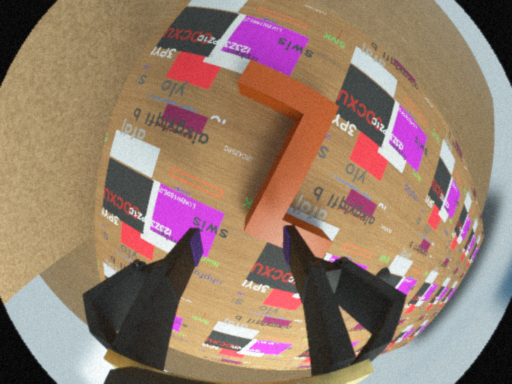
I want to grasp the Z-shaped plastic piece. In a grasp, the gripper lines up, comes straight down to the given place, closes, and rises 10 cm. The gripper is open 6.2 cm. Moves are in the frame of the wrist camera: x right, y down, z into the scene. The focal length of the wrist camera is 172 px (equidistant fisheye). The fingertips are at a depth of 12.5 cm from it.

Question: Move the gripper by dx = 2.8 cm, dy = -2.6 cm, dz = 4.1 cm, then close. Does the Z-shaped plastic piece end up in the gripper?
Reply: Yes
